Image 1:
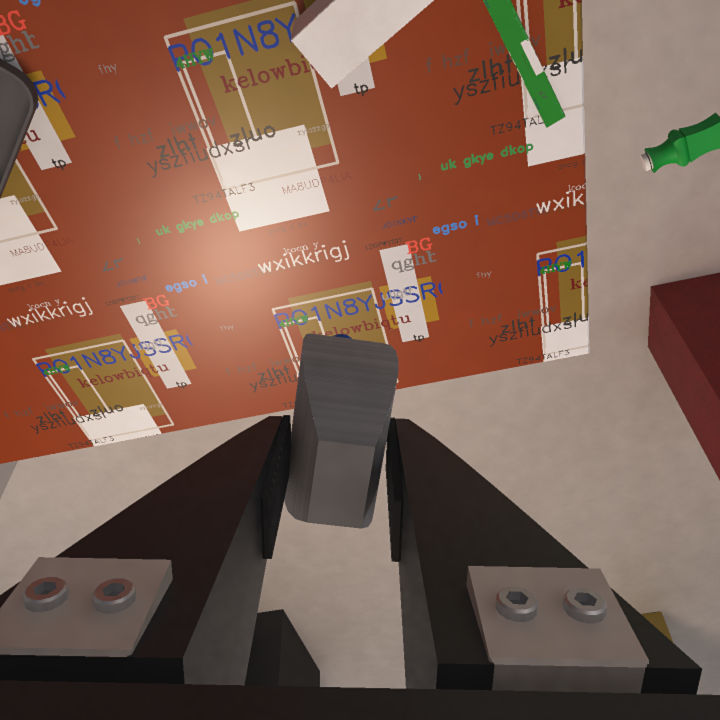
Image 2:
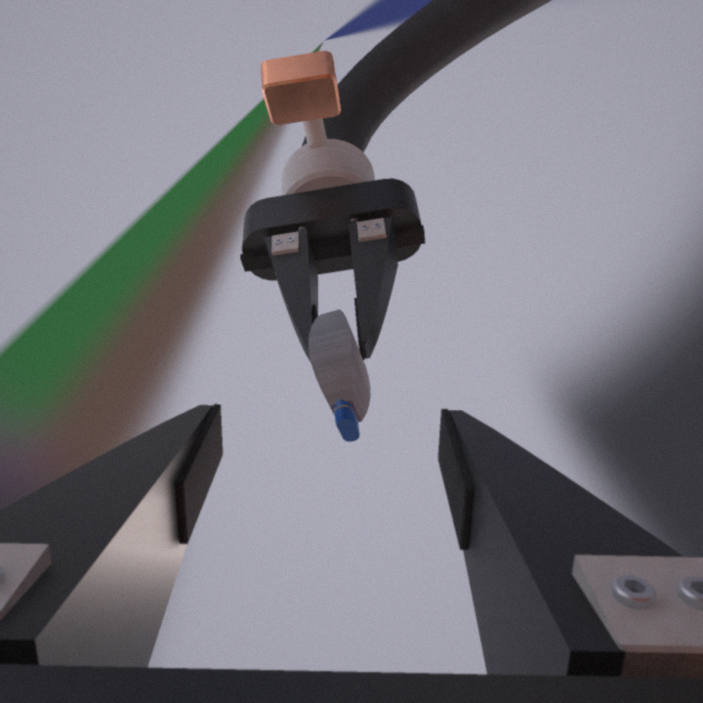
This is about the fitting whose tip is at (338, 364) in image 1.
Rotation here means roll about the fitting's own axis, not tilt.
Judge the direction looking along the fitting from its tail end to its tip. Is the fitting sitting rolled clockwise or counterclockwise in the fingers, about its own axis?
clockwise

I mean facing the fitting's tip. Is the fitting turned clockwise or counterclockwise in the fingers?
counterclockwise

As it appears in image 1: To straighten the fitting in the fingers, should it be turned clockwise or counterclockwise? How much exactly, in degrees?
counterclockwise, 7°
